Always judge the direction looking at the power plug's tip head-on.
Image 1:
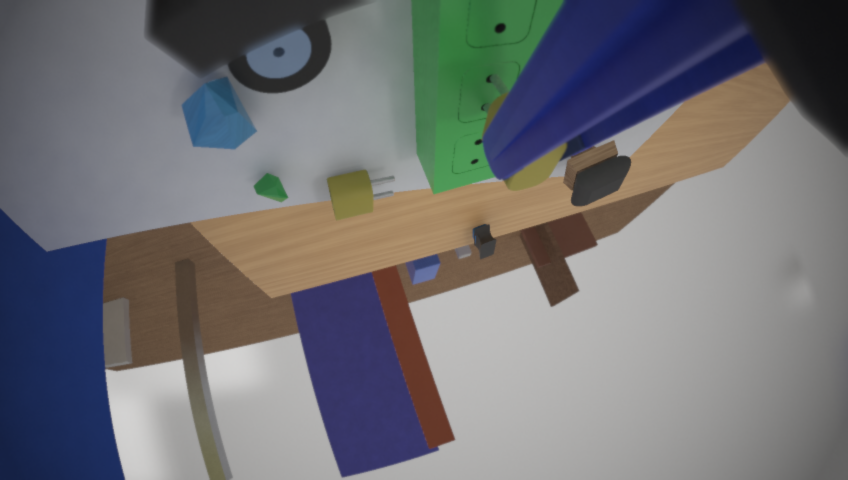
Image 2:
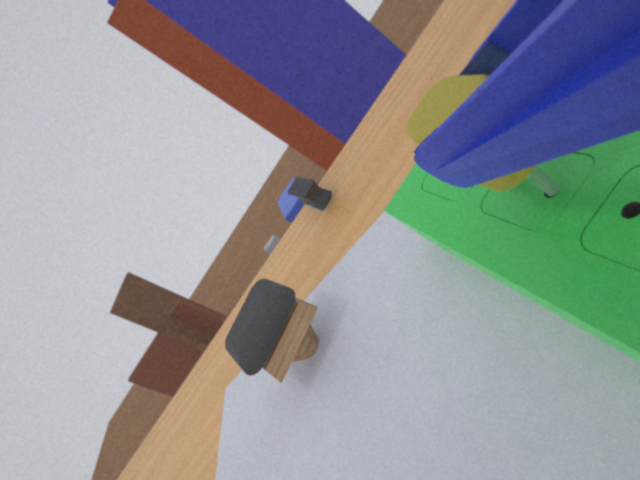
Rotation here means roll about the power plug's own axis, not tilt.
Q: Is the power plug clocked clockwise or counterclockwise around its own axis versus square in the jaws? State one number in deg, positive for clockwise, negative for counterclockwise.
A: -8.9
